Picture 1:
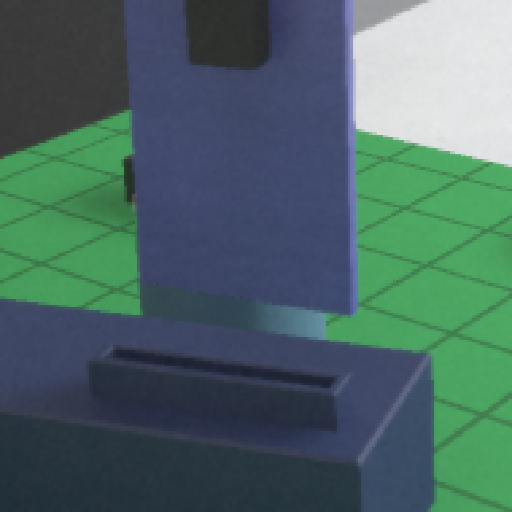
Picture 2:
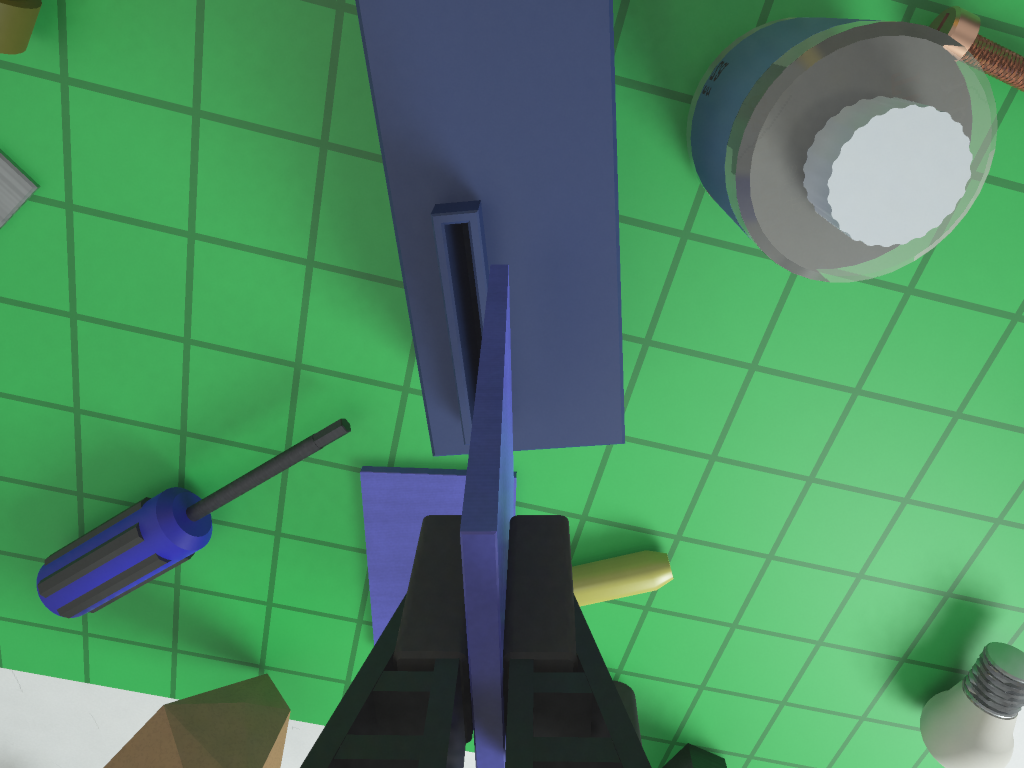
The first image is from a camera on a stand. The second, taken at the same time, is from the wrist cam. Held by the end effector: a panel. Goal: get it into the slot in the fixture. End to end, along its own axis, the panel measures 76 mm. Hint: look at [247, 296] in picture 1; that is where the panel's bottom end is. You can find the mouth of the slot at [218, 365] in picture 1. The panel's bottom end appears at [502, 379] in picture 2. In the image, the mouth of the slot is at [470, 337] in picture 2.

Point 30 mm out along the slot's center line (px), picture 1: [210, 225]
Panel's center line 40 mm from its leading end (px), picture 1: [239, 104]
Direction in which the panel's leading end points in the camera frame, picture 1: [0.01, 0.96, 0.28]
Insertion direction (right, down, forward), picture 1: [0.01, 0.96, 0.30]
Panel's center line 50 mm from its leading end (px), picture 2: [495, 547]
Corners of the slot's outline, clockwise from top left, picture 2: [443, 225], [467, 223], [493, 434], [473, 436]
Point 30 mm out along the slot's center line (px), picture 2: [457, 407]
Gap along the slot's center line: 12.4 mm
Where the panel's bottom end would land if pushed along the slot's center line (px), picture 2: [504, 352]
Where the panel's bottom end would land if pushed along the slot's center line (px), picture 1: [250, 353]
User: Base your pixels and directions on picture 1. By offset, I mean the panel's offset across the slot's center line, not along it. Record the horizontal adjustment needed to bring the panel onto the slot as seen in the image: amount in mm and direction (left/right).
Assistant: 6.5 mm left
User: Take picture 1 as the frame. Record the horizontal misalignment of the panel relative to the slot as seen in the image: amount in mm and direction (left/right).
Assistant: 6.5 mm right
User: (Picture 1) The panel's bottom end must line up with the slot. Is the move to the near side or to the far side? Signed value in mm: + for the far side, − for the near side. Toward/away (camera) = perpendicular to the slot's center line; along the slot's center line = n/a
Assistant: -4.6
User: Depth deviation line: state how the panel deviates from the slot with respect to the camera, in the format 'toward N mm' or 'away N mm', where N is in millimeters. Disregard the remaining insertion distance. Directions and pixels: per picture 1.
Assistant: away 4.6 mm
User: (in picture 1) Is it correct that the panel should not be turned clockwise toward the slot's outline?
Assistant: Yes
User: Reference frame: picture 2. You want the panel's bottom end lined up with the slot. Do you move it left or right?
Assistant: Left
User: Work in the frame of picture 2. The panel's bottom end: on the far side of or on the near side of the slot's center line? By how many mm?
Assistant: Far side, 2.4 mm
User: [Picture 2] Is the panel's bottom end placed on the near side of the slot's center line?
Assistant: No
